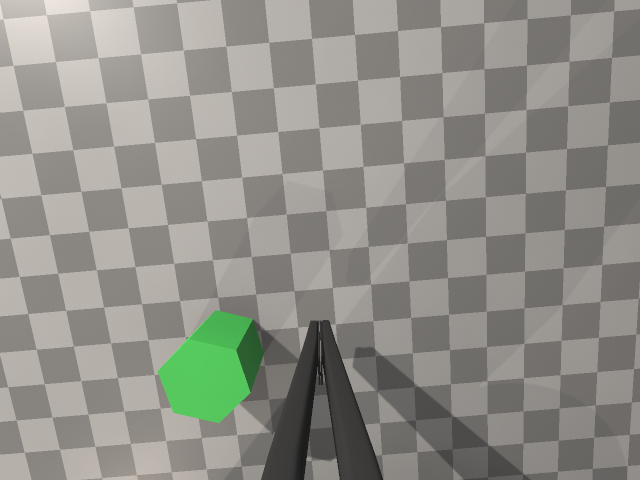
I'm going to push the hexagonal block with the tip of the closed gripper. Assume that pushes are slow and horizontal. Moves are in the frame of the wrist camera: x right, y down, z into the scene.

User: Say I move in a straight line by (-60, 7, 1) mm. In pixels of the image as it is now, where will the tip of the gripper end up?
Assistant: (205, 345)

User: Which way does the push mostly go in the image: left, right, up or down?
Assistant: left

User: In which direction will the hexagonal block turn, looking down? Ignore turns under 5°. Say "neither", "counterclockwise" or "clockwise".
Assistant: counterclockwise
